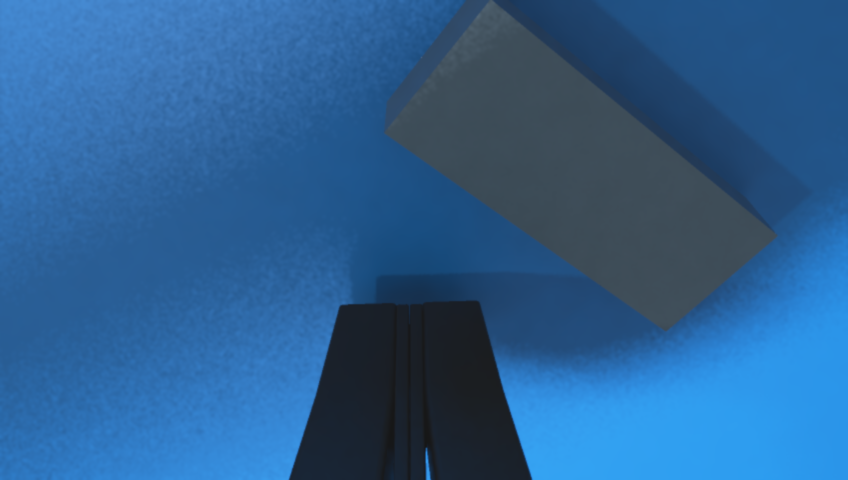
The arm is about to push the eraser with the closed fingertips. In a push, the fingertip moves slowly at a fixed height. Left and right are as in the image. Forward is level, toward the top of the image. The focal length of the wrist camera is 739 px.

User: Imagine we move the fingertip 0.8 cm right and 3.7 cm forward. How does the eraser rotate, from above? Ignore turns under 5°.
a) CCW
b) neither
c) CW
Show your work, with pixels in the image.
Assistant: The push goes from [410, 332] to [467, 120].
In the image, it goes mostly up.
The center of mass is at [581, 168].
The push's line passes left of the center of mass.
Pushing up, left of the center of mass, turns it clockwise.
Answer: c

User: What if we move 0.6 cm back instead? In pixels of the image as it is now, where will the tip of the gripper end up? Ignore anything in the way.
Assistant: [411, 363]
